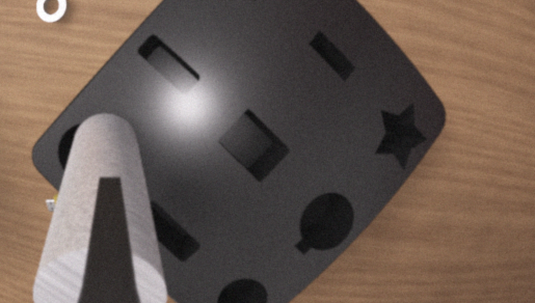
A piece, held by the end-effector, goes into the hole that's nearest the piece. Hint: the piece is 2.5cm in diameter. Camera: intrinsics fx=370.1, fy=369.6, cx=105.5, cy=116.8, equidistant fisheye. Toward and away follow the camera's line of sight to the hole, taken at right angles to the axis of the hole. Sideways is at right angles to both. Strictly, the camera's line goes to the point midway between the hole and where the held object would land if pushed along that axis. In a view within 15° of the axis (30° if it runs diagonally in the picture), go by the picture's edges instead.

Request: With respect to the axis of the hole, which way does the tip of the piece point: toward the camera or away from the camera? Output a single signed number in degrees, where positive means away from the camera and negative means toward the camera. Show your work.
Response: Tip at (105, 143)
20 mm back along its center line: (104, 163)
If it were straight, that would be at (92, 150)
The difference has a component of 4.4 px toward the camera
At about 2.79 px/mm, that's 4.4 / 2.79 = 1.6 mm
Its rear end leans asin(1.6 / 20) = 5° that way, so its tip points away from the camera
=> 5
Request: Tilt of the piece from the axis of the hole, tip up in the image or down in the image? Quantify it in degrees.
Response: up, 18°
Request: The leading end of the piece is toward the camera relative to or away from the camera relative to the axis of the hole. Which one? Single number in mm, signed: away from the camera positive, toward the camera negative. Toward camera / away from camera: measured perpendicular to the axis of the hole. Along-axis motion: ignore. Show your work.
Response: Tip at (105, 143), hole at (86, 153)
Gap along the axis ≈ 4.9 mm
Pushed straight in, it lands at (108, 142)
Its miss has a component of 24.4 px toward the camera
Scale that way ≈ 2.33 px/mm
Offset = 24.4 / 2.33 = 10.5 mm
=> -10.5
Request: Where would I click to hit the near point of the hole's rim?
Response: (112, 140)
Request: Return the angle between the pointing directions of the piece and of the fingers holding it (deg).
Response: 0°
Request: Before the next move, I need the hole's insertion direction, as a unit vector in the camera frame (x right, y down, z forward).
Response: [0.22, -0.03, 0.97]
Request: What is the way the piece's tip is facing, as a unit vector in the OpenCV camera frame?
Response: [0.01, -0.27, 0.96]
